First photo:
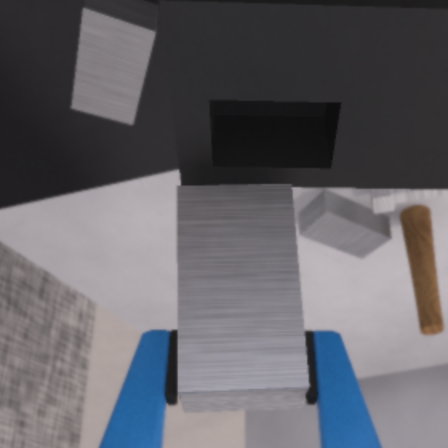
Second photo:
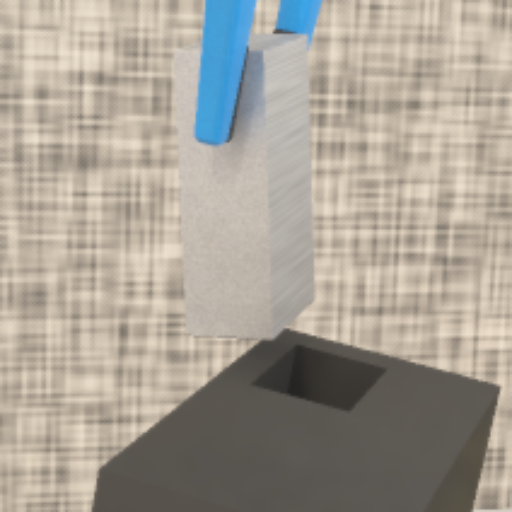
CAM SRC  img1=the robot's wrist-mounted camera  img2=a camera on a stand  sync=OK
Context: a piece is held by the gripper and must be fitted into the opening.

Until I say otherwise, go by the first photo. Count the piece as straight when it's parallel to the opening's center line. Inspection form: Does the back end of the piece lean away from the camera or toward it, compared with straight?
The back end leans 12° away from the camera.
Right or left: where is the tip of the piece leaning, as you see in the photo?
left
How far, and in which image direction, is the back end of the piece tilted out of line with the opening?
2° to the right
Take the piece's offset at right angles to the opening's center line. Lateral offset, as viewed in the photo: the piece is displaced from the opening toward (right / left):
Left
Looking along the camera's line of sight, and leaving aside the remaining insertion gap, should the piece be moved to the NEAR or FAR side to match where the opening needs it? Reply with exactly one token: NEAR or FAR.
NEAR
